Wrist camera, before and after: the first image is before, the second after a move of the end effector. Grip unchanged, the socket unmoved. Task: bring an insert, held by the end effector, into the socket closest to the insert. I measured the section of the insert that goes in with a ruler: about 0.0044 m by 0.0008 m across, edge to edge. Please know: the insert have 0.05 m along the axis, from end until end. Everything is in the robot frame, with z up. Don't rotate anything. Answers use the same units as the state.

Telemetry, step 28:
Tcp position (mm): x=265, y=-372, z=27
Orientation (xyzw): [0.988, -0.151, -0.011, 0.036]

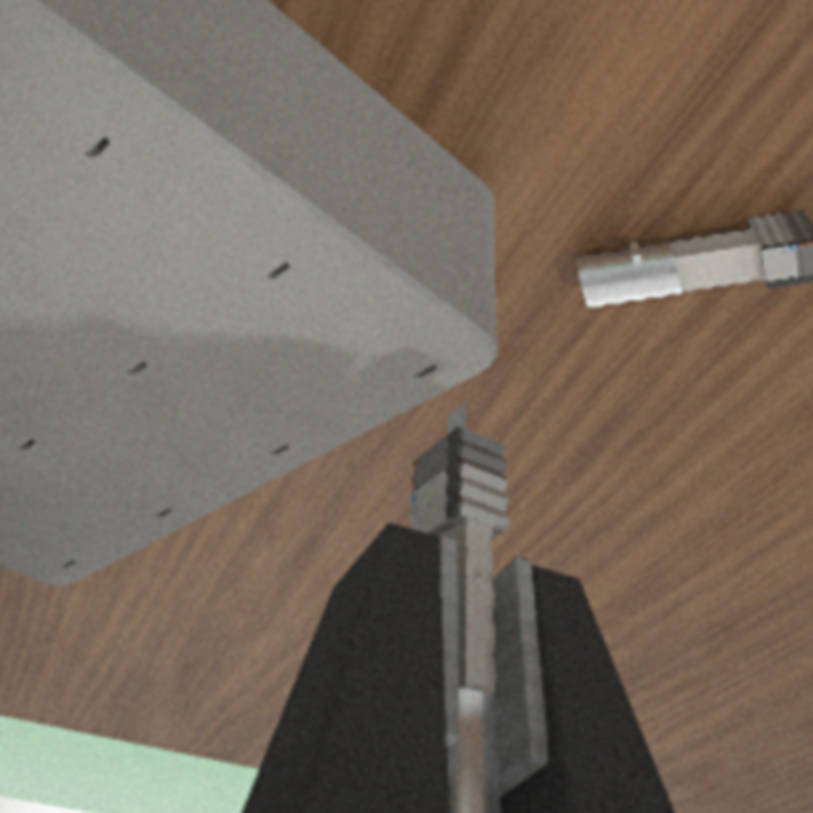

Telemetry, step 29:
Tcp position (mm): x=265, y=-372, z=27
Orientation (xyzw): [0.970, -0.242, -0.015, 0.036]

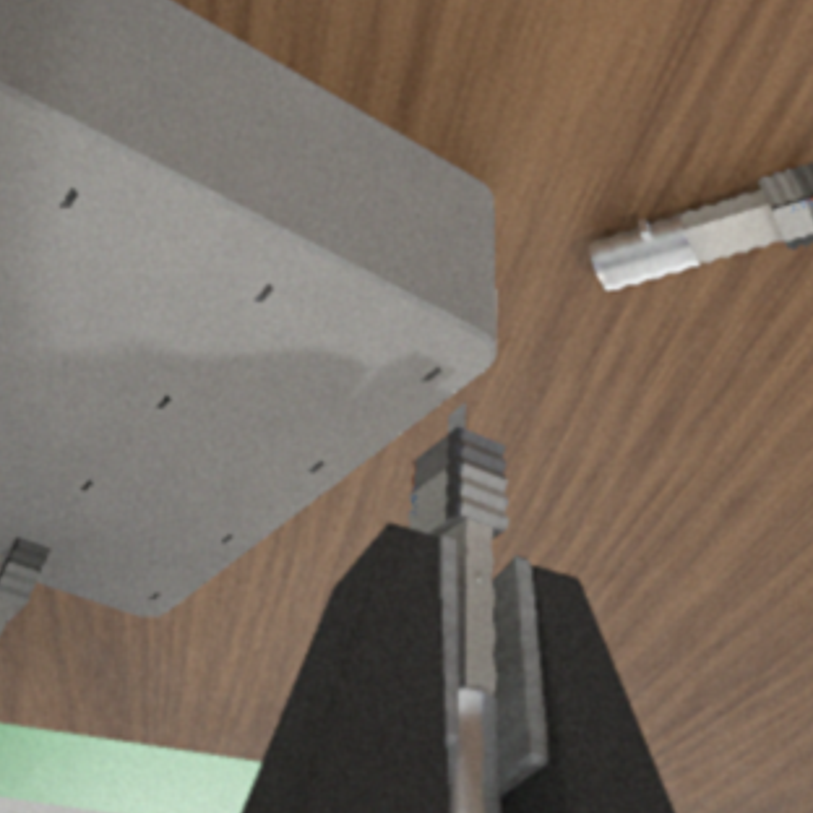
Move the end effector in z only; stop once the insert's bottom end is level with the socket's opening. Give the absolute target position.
x=265, y=-372, z=19

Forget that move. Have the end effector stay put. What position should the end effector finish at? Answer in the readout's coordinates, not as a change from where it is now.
x=265, y=-372, z=27
